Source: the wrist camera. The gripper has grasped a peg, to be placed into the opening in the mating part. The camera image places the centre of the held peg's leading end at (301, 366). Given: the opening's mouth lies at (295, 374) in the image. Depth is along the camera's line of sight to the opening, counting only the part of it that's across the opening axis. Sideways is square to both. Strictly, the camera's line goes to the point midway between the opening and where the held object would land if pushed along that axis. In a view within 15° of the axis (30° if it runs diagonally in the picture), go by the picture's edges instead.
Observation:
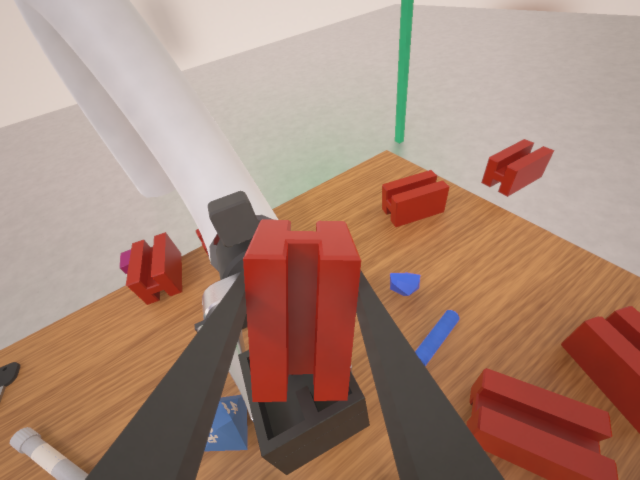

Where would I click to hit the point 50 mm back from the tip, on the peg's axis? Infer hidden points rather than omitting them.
(302, 275)
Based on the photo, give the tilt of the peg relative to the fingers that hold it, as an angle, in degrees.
90°
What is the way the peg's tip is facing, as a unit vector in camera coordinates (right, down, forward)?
[-0.04, 0.93, 0.37]
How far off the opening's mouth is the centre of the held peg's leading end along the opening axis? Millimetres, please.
16.1 mm
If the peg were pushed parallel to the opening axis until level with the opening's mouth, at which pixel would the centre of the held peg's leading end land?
(307, 379)
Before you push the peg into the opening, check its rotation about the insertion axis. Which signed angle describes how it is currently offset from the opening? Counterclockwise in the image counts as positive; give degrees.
-20°
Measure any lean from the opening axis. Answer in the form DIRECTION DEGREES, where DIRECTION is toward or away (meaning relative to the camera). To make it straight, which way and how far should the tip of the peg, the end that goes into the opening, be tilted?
away 13
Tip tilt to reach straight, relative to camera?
13° away from the camera.
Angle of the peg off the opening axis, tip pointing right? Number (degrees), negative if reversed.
-20
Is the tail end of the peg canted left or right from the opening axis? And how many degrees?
Right, 20°
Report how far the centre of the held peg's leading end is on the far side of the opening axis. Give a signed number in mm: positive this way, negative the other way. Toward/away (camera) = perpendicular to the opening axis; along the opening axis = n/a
-6.1
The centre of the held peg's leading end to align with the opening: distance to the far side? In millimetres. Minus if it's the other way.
6.1
